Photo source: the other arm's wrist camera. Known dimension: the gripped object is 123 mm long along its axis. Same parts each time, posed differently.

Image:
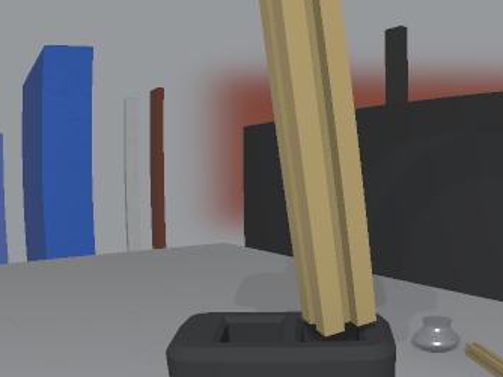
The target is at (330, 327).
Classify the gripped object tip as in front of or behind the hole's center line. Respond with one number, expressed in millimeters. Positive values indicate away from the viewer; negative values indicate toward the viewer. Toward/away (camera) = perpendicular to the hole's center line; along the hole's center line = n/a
0.0

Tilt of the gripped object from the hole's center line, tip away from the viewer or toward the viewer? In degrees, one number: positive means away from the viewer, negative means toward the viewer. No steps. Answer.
2

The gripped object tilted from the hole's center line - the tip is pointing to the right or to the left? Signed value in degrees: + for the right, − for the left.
6
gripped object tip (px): (338, 319)
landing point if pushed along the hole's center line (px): (338, 327)

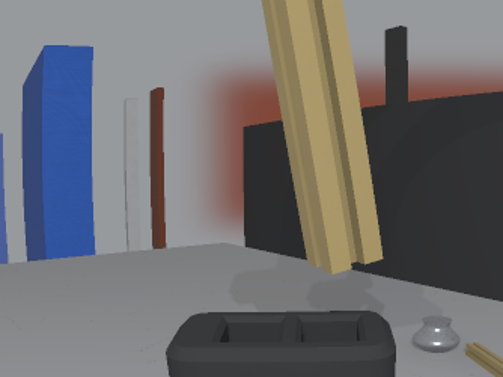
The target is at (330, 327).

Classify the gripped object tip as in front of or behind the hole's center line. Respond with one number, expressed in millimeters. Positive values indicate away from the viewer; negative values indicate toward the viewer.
1.9

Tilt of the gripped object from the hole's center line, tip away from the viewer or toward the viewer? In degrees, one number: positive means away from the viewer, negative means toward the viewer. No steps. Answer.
0

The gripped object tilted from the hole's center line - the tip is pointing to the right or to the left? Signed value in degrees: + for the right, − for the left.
8
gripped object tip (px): (344, 261)
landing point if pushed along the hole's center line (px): (345, 323)

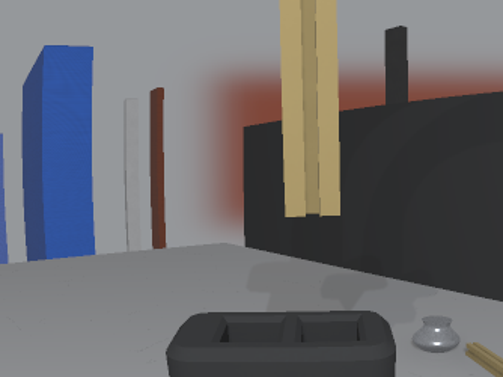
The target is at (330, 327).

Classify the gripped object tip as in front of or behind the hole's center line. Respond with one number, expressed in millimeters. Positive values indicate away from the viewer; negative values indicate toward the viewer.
11.2

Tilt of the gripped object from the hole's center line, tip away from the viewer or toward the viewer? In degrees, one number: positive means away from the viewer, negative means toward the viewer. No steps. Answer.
0

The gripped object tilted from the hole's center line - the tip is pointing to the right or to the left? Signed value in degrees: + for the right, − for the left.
0
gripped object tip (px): (312, 211)
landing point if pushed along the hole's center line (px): (314, 305)

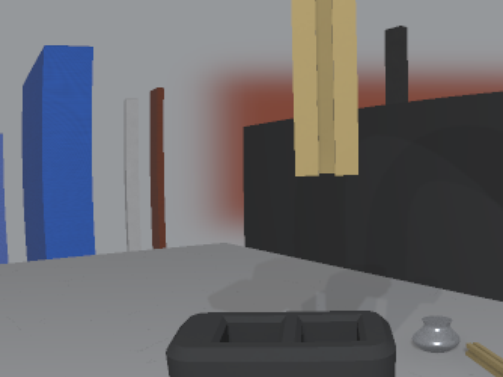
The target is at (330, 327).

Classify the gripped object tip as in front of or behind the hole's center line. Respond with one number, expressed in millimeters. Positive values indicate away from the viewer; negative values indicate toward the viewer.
-0.1

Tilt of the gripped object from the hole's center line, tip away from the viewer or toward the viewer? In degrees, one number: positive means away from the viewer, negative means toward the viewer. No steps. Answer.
0

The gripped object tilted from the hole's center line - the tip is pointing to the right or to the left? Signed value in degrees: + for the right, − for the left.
0
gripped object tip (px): (326, 171)
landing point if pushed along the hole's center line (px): (329, 327)
